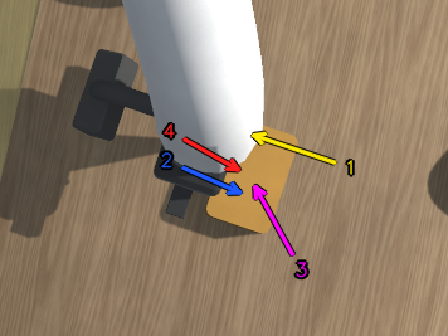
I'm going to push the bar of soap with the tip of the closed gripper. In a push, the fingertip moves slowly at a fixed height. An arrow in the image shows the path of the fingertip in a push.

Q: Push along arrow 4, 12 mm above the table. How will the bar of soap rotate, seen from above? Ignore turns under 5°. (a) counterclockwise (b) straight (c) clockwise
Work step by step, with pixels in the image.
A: The push goes from (184, 139) to (238, 169).
In the image, it goes mostly right.
The center of mass is at (250, 176).
The push's line passes through the center of mass.
Pushing right, through the center of mass, slides it with almost no turn.
Answer: b
